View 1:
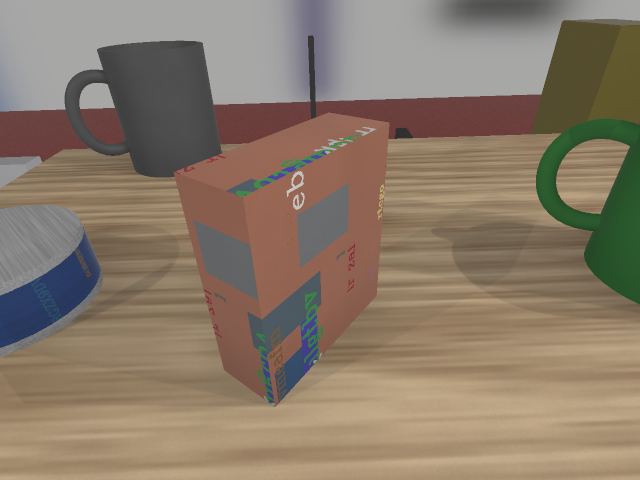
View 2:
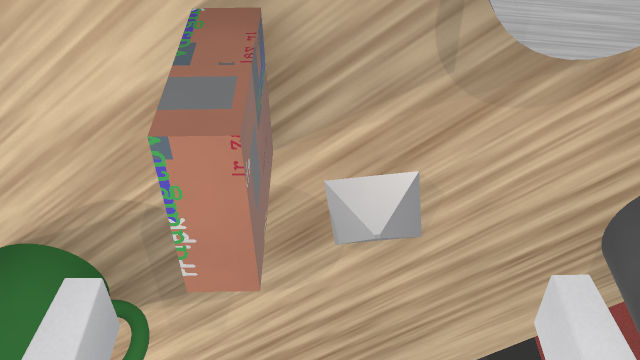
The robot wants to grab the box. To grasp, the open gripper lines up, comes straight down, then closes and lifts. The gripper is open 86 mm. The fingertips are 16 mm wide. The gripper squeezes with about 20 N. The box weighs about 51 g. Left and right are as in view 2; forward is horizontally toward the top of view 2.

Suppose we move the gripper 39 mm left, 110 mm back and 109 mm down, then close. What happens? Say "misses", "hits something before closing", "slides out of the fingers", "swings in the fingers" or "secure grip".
misses

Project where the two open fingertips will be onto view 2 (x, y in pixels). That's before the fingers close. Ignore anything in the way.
(140, 256) and (330, 254)

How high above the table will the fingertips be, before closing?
58 mm

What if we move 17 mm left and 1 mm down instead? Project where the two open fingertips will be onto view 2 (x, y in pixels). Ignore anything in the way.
(30, 297) and (455, 294)

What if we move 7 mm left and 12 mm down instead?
(91, 256) and (491, 254)

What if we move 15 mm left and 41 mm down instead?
(93, 170) and (436, 167)
